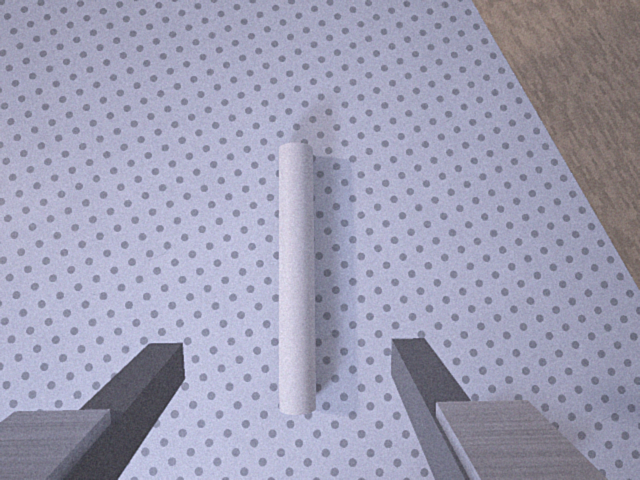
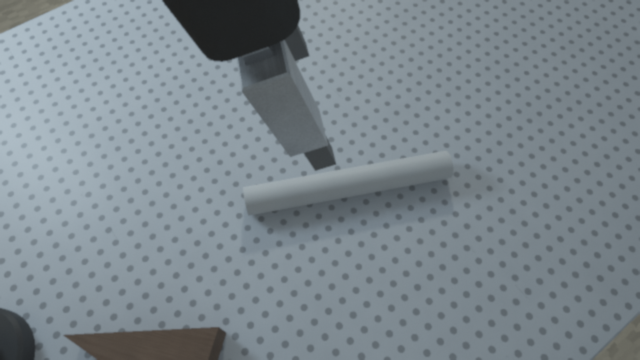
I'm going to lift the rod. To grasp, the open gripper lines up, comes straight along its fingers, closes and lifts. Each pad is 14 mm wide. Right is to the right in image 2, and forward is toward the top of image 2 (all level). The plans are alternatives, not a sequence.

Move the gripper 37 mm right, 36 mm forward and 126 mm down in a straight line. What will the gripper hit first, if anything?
Nothing

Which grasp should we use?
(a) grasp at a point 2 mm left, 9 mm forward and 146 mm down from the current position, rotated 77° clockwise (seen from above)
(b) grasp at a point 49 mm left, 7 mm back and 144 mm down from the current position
(b)

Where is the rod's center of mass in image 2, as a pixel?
(348, 182)

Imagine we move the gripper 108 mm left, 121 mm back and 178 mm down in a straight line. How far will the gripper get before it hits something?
About 169 mm

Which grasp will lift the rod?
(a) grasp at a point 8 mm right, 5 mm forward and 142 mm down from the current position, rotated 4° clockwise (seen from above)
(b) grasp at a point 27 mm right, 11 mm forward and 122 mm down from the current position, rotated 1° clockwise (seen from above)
(a)

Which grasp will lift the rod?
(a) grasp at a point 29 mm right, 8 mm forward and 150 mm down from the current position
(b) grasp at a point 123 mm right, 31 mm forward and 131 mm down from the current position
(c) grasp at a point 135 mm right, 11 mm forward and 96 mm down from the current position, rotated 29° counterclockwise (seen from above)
(a)

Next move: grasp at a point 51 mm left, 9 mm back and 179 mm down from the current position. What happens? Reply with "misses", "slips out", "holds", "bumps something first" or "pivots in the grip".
bumps something first
